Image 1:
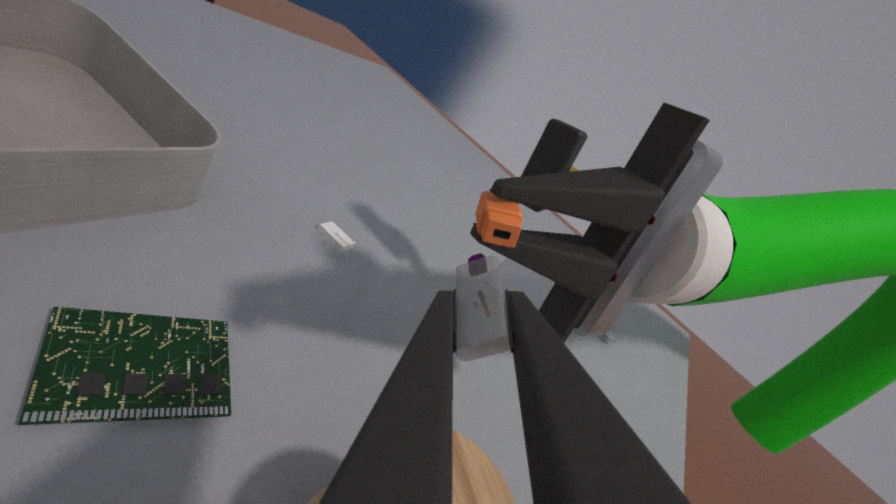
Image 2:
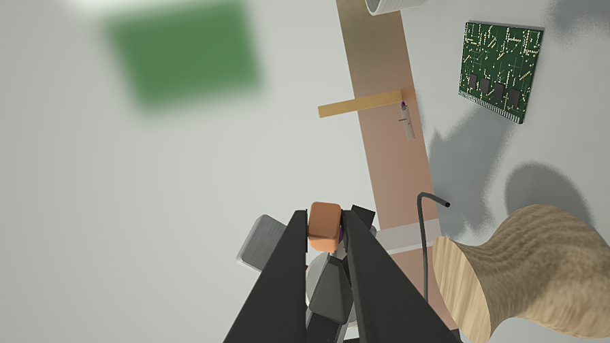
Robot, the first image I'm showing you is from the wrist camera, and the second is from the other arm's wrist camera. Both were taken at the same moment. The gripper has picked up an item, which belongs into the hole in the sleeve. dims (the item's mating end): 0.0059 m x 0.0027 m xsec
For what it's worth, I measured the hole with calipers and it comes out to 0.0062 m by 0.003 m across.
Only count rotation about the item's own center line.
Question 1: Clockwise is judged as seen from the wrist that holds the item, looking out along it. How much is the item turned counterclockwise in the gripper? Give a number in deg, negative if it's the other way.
20

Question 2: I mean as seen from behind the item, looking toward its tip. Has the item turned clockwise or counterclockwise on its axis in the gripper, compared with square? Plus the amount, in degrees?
counterclockwise, 20°
